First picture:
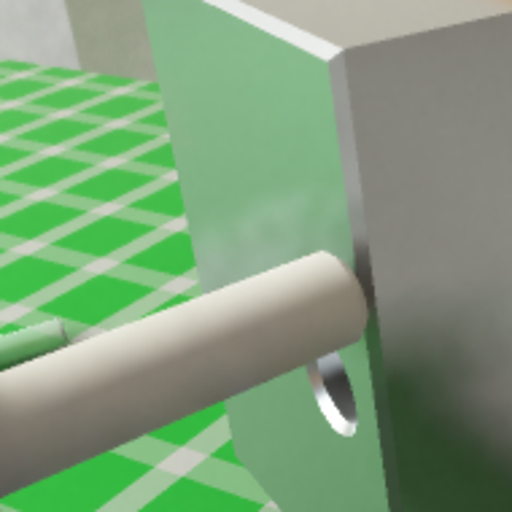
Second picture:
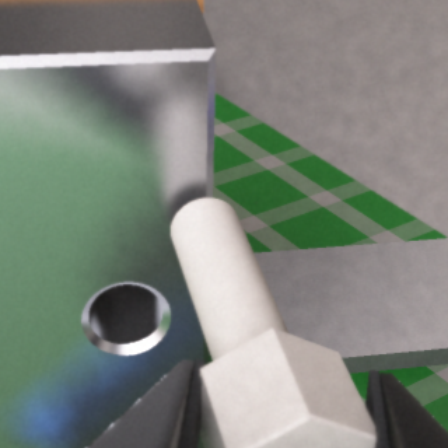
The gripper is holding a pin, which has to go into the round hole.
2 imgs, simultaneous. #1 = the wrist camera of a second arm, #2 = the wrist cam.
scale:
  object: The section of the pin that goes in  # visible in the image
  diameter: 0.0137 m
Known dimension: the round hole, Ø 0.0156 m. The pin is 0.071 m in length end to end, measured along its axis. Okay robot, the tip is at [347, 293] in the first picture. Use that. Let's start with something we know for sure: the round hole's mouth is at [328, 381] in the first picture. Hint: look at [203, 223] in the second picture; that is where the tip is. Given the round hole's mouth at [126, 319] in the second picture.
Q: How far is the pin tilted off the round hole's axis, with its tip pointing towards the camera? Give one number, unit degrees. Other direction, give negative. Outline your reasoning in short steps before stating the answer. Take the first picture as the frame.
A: Tip at [347, 293]
30 mm back along its center line: [138, 378]
If it were straight, that would be at [132, 367]
The difference has a component of 2.0 px closer to the camera
At about 1.5 px/mm, that's 2.0 / 1.5 = 1.3 mm
Its tail end leans asin(1.3 / 30) = 2° that way, so its tip points farther from the camera
Answer: -2
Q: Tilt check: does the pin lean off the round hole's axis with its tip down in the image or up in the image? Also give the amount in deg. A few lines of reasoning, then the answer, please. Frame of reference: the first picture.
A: Tip at [347, 293]
30 mm back along its center line: [138, 378]
If it were straight, that would be at [132, 367]
The difference has a component of 12.8 px down in the image
At about 7.94 px/mm, that's 12.8 / 7.94 = 1.6 mm
Its tail end leans asin(1.6 / 30) = 3° that way, so its tip points up in the image
Answer: Up, 3 degrees
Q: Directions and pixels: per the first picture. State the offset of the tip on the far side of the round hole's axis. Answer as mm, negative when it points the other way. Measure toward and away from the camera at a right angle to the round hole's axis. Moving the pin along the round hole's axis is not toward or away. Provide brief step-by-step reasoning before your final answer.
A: The first picture: tip at [347, 293], round hole at [328, 381]
The second picture: tip at [203, 223], round hole at [126, 319]
Let g be the gap along the axis, d the offset away from the first picture's camera, and s the offset downward in the first picture
s ≈ -11.5 mm
In the first picture it looks -6.6 mm out along the axis: 0.95 g + 0.31 d + 0.01 s = -6.6
In the second picture it looks 17.6 mm across the axis (right is positive): -0.89 d + 0.45 s = 17.6
Solving: g = 1.5 mm, d = -25.6 mm
Answer: -25.6
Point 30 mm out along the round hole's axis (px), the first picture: [140, 454]
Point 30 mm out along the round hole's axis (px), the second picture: [139, 413]
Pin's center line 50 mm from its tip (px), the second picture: [266, 387]
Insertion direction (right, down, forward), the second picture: [-0.16, -0.57, 0.81]
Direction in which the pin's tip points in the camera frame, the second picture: [-0.22, -0.58, 0.78]
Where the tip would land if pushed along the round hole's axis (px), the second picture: [202, 219]
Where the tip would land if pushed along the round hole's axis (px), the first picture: [356, 289]
